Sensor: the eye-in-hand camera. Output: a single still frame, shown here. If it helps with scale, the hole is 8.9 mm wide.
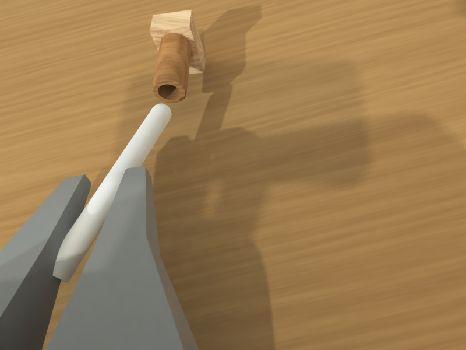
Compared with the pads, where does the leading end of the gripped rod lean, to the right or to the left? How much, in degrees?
22 degrees right

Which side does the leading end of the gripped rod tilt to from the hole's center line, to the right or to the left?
Right

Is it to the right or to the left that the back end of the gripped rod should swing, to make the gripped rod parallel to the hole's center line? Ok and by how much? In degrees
19 degrees right

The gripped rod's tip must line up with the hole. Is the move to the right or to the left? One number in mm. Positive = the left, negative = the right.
-0.5

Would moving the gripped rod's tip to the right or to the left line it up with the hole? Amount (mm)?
0.5 mm right
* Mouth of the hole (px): x=169, y=92
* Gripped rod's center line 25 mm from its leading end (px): x=133, y=156
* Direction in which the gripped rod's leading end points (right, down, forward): [0.34, -0.80, 0.50]
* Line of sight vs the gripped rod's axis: 55 degrees
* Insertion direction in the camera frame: [0.01, -0.88, 0.47]
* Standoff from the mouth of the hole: 7.3 mm
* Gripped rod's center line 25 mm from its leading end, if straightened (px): x=157, y=163
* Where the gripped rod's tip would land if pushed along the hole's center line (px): x=167, y=92
